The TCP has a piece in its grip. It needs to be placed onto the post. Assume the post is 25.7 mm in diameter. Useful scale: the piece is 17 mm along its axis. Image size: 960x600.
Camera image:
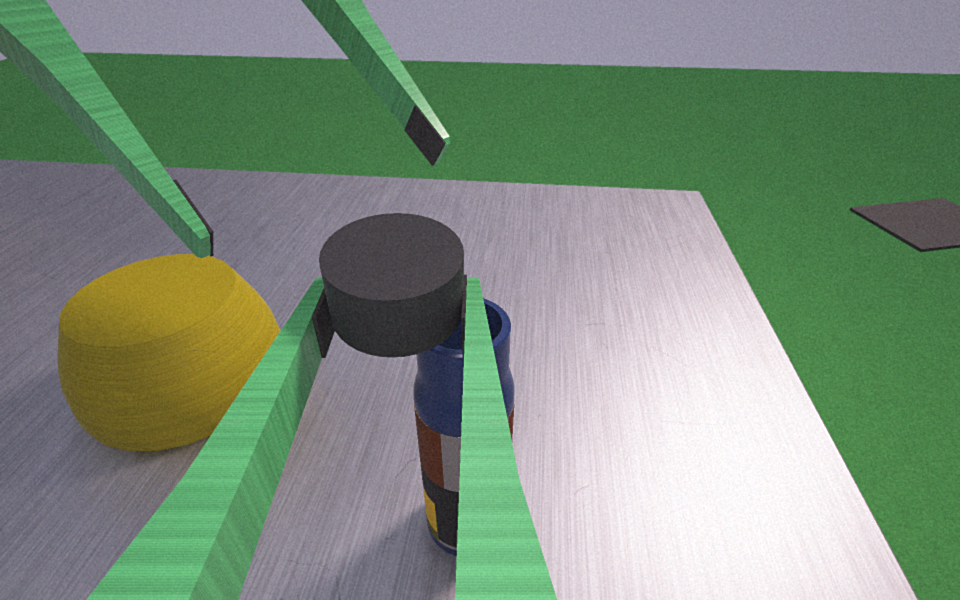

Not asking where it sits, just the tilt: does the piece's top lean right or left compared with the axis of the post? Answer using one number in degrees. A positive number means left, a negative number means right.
-1

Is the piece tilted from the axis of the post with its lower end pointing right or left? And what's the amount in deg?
1° left
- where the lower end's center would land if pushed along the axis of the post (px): [402, 345]

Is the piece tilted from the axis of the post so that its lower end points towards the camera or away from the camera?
away
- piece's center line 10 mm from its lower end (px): [395, 276]
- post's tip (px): [462, 322]
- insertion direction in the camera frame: [0.00, 0.80, 0.59]
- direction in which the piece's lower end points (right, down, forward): [-0.04, 0.74, 0.67]
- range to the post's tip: 13.7 cm
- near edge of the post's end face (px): [466, 354]

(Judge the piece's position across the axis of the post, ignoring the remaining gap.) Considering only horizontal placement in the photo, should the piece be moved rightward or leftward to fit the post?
It should be moved rightward.

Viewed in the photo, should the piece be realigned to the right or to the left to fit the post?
Right
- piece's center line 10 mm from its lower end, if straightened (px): [393, 274]
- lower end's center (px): [398, 309]

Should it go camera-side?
No.

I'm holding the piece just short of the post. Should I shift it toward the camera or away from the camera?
I should shift it away from the camera.
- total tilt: 6°
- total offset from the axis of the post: 17 mm
